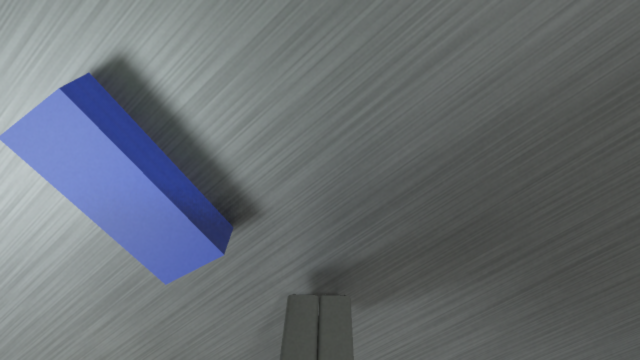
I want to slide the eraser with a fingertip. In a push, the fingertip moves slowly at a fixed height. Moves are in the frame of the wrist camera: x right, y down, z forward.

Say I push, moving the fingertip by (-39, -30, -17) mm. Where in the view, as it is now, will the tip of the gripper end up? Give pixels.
(163, 209)

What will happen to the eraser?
It slides along with almost no turn.

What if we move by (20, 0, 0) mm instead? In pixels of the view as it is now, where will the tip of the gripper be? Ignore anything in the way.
(387, 308)
